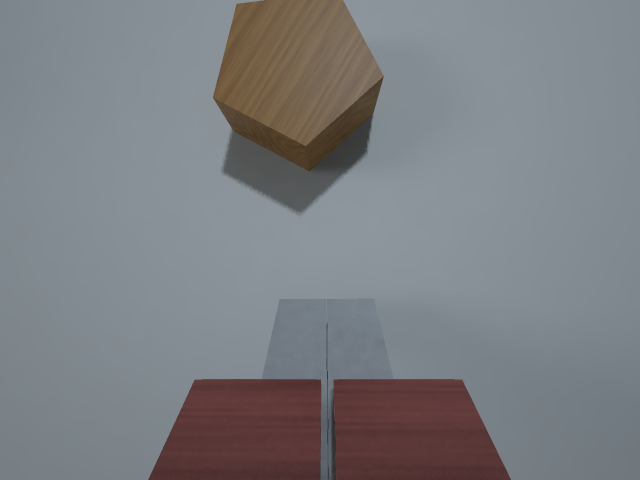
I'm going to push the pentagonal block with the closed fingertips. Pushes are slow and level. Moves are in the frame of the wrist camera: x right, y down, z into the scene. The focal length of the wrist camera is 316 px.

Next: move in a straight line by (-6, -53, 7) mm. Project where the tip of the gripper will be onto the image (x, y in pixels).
(306, 133)

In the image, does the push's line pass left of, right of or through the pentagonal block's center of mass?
Through it

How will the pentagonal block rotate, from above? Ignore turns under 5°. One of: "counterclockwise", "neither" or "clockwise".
neither
